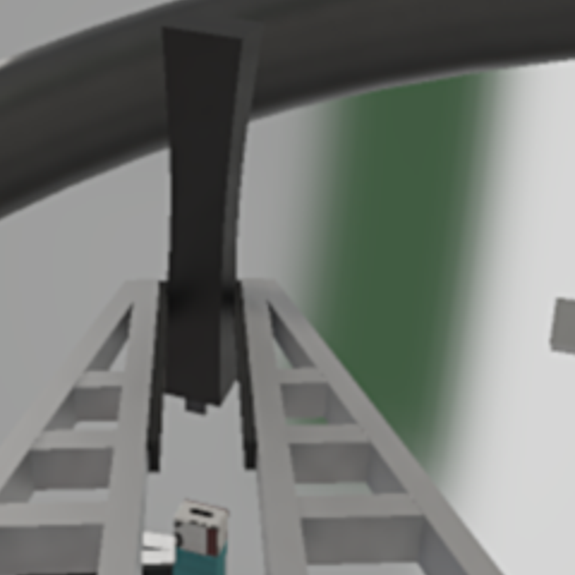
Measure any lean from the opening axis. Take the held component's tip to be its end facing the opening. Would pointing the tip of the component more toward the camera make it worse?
No

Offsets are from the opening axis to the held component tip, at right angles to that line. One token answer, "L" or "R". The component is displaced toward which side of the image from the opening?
L

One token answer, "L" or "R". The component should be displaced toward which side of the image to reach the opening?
R

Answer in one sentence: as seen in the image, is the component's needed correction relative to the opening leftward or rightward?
Its needed correction is rightward.

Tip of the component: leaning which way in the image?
Left

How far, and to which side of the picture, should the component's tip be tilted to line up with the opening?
2° to the right

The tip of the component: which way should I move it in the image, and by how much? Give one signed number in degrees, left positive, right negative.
-2°
